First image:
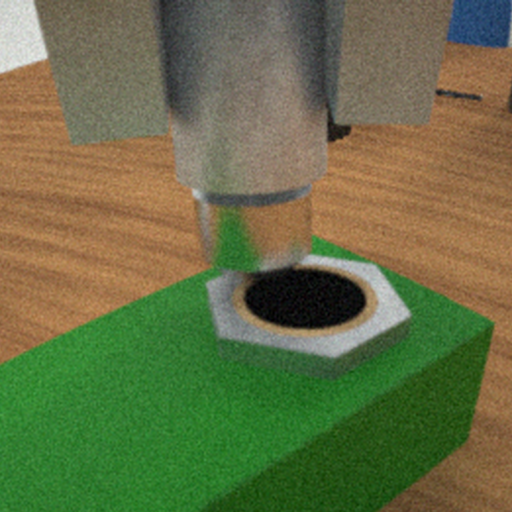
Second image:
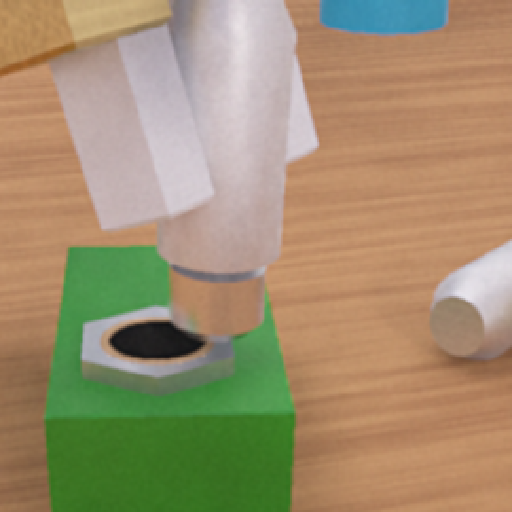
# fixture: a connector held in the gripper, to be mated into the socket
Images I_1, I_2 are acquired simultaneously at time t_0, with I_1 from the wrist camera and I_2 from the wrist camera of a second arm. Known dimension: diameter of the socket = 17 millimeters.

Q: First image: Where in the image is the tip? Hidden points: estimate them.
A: x=255, y=262
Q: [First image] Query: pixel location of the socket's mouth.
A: x=305, y=296
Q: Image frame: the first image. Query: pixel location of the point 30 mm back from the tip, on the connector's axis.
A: x=245, y=55
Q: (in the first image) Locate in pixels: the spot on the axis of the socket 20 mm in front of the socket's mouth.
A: x=306, y=158
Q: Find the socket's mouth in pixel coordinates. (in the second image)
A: x=157, y=339
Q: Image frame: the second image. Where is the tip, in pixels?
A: x=214, y=328
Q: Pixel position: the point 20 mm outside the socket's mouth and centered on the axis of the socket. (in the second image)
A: x=155, y=225
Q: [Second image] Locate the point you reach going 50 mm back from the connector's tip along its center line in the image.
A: x=229, y=15
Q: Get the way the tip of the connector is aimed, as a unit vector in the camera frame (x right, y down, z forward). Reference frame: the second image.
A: [-0.03, 0.82, 0.57]
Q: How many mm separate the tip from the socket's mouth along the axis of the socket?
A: 1.8 mm
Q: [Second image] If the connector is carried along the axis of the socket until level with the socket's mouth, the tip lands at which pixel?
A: x=214, y=338
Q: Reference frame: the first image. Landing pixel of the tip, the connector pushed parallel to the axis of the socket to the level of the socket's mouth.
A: x=256, y=273
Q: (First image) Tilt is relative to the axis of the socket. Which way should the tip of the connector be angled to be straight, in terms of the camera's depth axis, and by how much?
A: Away from the camera, 2.2°
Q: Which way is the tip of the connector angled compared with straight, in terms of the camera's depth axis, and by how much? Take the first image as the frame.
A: Toward the camera, 2.2°
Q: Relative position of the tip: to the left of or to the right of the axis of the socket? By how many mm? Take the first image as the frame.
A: Left, 6.9 mm
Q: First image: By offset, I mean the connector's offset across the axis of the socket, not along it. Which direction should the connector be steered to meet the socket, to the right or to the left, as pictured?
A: It should be steered to the right.
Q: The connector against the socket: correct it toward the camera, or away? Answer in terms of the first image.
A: toward the camera
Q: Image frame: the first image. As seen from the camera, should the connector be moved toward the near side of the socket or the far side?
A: near
